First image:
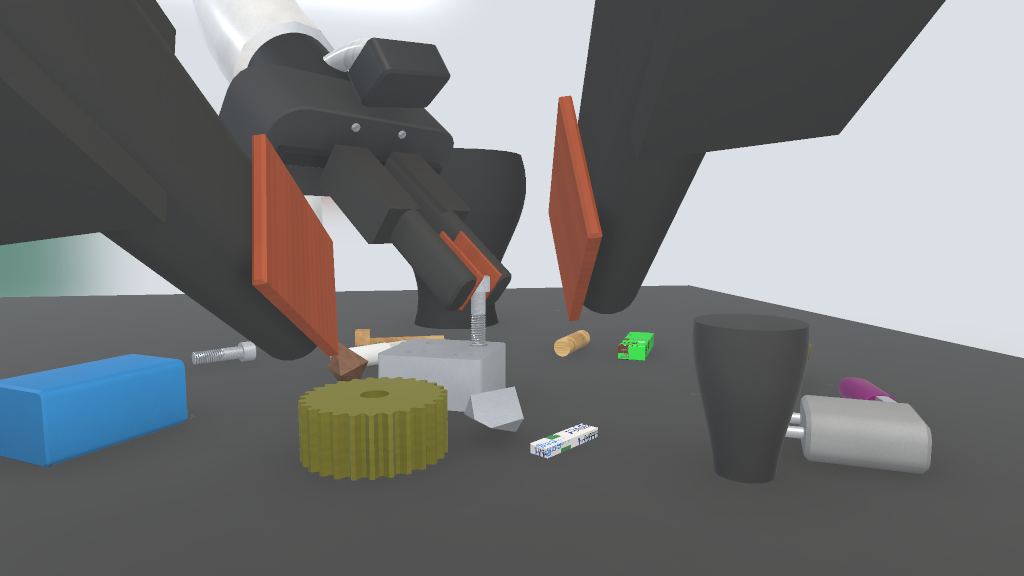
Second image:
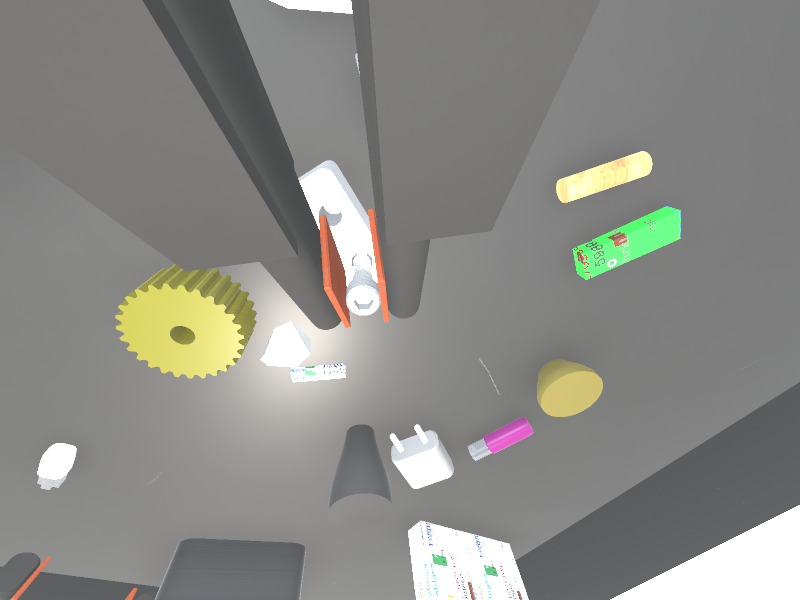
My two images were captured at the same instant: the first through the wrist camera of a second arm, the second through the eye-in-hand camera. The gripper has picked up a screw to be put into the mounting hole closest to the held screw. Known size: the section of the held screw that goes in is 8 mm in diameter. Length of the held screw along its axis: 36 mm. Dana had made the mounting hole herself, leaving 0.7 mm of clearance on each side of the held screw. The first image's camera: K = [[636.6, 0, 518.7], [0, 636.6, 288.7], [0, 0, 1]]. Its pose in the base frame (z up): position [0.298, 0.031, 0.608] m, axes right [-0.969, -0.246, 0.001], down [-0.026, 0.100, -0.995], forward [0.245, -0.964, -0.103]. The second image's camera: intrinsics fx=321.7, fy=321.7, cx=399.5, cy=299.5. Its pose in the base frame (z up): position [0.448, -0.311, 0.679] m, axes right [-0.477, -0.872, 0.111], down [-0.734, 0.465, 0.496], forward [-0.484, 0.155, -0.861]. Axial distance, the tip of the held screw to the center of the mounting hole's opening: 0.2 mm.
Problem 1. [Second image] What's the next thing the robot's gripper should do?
It's lined up and straight, so push it straight in.
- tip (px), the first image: [478, 344]
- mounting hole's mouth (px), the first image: [478, 344]
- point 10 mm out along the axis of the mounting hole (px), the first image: [478, 326]
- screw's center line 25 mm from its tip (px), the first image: [478, 297]
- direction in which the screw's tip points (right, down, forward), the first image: [-0.01, 1.00, 0.10]
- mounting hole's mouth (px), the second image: [362, 262]
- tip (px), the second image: [362, 261]
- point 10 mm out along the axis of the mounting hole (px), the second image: [362, 271]
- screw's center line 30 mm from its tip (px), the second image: [363, 293]
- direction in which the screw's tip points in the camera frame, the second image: [-0.12, -0.50, 0.86]
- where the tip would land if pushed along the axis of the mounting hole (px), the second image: [362, 261]
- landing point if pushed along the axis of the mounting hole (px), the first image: [478, 344]
